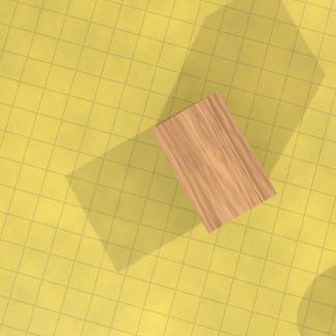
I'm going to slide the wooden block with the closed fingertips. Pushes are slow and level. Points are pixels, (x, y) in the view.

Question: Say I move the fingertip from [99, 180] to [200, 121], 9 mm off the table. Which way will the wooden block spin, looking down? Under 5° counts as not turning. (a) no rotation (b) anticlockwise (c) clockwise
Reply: c
